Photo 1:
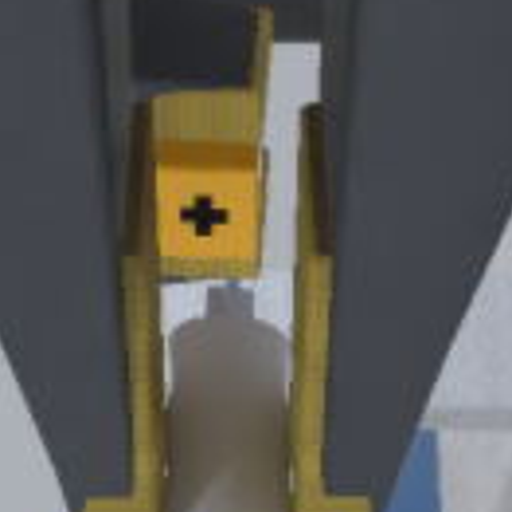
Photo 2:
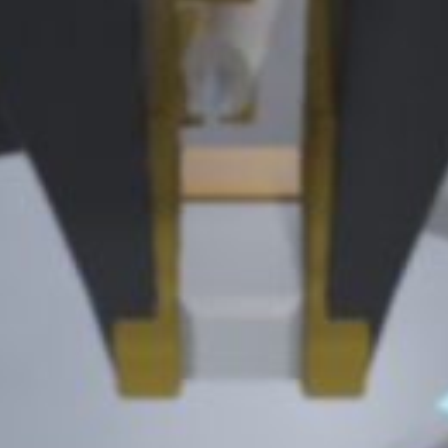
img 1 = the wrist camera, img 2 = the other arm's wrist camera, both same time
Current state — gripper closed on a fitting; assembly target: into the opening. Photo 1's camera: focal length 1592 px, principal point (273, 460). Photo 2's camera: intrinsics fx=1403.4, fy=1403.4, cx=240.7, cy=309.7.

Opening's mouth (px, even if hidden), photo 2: (241, 188)
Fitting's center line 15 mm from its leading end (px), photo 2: (229, 42)
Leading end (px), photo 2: (207, 109)
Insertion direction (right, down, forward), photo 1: [0.02, -0.68, 0.73]
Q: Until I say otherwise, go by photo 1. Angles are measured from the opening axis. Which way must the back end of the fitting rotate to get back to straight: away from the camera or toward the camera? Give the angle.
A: Toward the camera, 10°
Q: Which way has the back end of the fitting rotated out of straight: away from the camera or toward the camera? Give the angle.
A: Away from the camera, 10°
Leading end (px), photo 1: (230, 291)
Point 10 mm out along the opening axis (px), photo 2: (241, 131)
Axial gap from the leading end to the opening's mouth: 1.9 cm
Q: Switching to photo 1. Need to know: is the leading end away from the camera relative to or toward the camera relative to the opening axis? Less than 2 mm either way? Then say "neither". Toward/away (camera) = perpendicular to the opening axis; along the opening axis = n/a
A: Toward
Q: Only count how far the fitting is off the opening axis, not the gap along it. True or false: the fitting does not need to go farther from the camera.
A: False
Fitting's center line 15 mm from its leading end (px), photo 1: (228, 409)
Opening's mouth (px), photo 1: (203, 215)
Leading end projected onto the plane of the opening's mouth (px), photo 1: (237, 185)
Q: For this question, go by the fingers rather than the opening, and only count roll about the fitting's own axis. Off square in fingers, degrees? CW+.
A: +8°
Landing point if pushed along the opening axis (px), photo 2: (204, 214)
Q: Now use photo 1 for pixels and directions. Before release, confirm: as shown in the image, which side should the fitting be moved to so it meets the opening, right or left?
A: Left
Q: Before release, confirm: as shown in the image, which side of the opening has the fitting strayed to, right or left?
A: Right
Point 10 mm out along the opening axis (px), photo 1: (198, 269)
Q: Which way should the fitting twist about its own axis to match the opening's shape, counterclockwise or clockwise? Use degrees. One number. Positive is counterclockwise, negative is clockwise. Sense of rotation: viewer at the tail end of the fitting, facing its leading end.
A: 8
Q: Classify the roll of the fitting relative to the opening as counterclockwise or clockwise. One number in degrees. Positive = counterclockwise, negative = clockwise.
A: -8
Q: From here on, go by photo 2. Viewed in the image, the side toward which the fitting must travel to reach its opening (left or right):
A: Right
